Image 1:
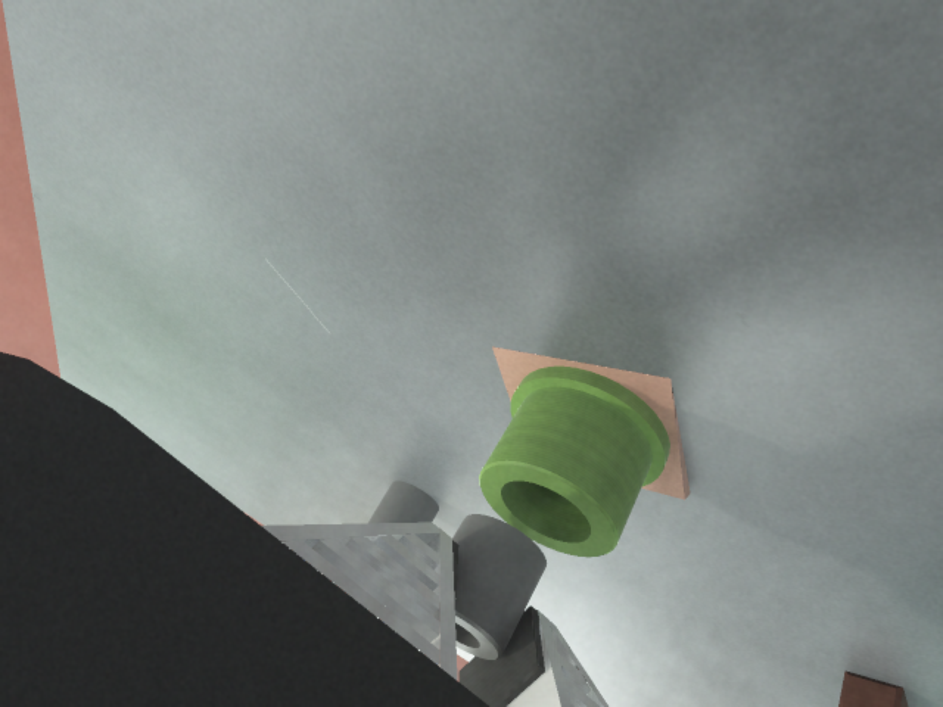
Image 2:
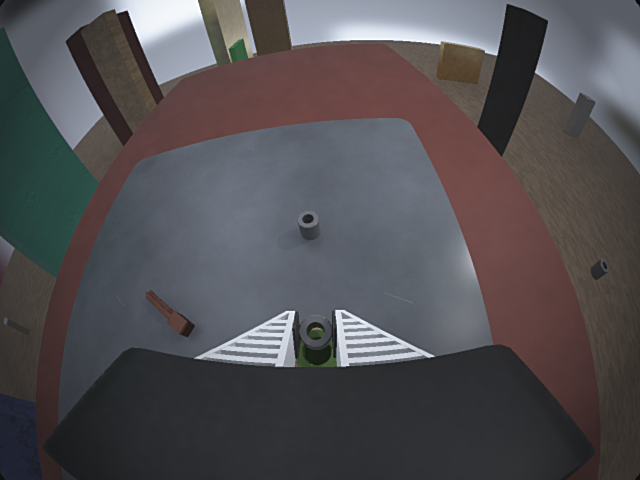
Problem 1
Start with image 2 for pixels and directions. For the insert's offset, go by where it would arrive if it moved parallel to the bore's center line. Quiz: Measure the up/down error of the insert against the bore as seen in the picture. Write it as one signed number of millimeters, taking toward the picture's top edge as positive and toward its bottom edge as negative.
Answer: +7.5 mm
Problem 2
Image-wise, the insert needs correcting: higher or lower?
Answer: Lower
